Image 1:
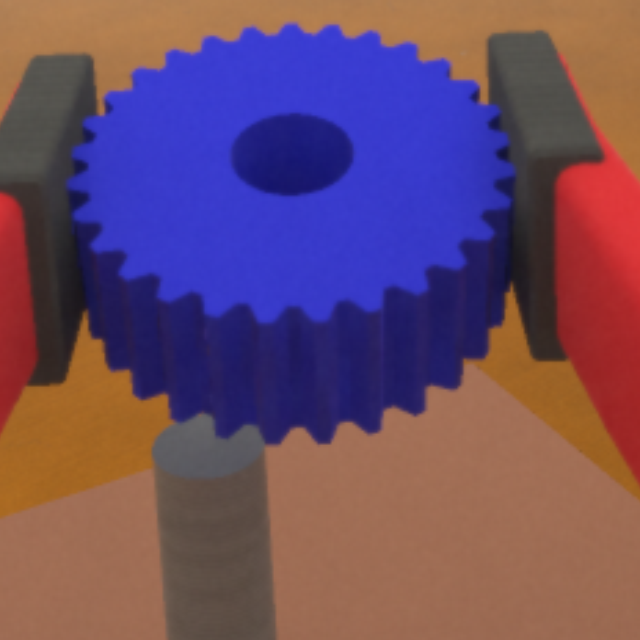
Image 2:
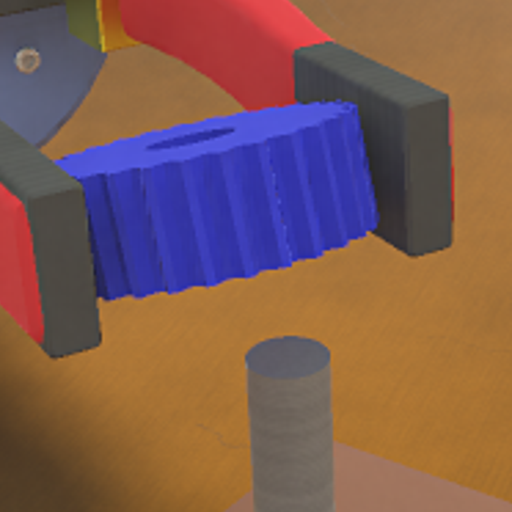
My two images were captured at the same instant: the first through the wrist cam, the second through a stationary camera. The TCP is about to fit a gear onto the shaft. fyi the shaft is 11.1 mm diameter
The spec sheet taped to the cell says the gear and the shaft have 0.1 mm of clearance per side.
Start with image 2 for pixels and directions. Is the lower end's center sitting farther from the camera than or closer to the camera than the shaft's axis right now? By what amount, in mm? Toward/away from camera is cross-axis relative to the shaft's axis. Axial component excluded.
closer, 5 mm
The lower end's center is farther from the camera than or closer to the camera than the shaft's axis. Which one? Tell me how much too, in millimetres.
closer, 5 mm
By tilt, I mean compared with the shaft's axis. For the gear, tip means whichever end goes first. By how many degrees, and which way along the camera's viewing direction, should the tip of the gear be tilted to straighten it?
16.1° away from the camera
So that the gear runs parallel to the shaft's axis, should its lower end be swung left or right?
left
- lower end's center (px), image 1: (296,268)
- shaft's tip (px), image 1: (208,444)
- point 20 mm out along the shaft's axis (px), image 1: (195,255)
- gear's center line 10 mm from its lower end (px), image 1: (293,189)
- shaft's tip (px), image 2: (287,357)
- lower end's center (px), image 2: (215,253)
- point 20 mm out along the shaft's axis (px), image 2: (281,217)
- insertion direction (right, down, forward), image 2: [0.05, 0.88, 0.47]
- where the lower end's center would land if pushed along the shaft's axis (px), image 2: (223,378)
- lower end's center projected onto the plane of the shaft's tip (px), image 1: (305,436)
